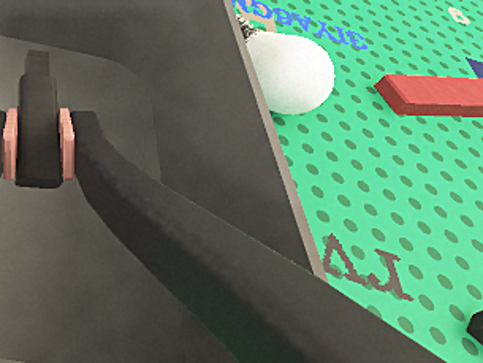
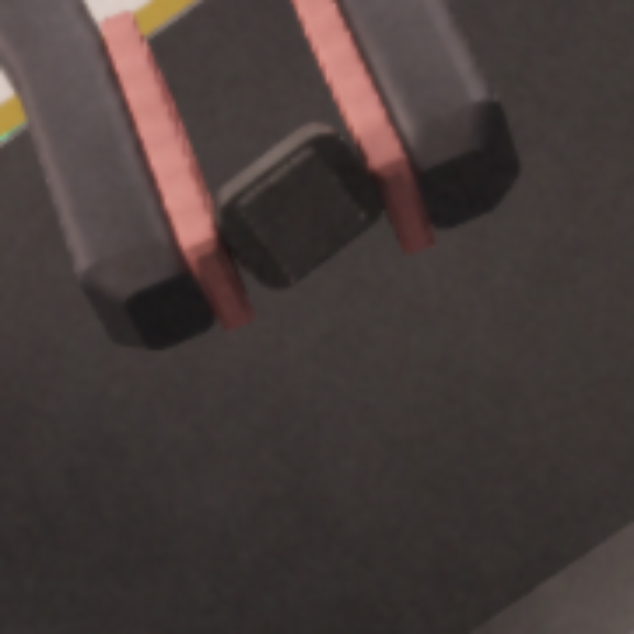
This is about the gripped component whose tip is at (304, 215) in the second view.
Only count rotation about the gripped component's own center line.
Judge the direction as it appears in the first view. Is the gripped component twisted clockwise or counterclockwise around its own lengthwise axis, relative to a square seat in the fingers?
Clockwise
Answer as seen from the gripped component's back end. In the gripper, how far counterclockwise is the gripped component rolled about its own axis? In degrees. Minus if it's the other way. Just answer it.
-14
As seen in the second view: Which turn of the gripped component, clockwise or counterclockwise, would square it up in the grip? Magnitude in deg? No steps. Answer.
14° clockwise
